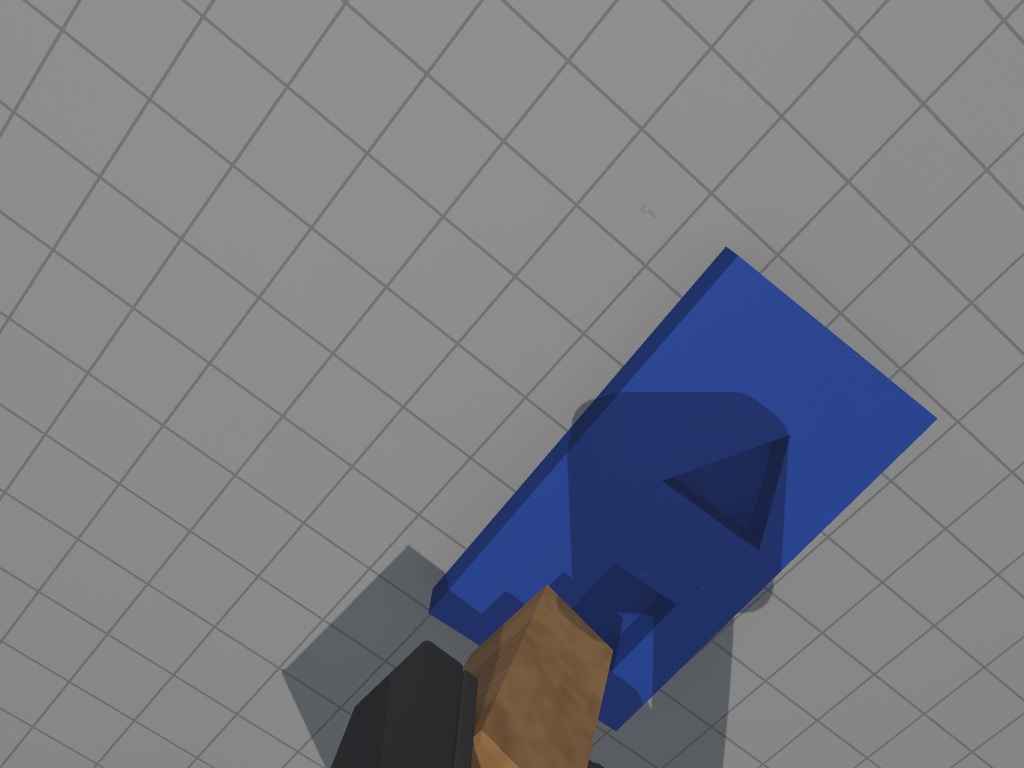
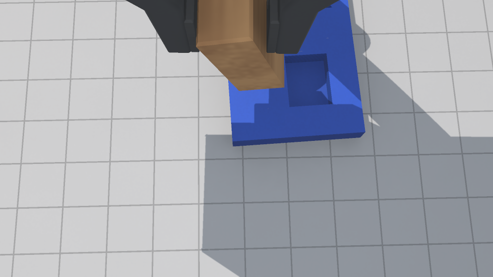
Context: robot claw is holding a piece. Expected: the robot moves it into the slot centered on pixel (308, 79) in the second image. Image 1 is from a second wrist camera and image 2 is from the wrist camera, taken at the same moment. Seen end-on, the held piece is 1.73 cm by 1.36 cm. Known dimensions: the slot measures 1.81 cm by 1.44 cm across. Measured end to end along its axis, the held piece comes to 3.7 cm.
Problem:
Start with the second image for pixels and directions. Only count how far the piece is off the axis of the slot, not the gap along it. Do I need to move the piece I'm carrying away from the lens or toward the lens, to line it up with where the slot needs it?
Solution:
I need to move it away from the lens.
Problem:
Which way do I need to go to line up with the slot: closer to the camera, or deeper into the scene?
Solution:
Deeper into the scene.
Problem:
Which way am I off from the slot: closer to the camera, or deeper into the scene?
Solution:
Closer to the camera.
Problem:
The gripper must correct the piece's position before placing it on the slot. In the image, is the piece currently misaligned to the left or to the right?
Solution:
To the left
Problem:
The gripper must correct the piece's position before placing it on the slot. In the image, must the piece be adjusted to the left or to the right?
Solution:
To the right
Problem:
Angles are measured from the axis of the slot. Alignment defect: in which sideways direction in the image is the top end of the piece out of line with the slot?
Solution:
Left
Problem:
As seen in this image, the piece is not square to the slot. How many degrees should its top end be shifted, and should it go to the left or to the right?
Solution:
15 degrees, to the right
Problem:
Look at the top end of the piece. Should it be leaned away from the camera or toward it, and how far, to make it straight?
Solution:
Away from the camera, 6 degrees
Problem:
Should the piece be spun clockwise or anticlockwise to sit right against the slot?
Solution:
anticlockwise
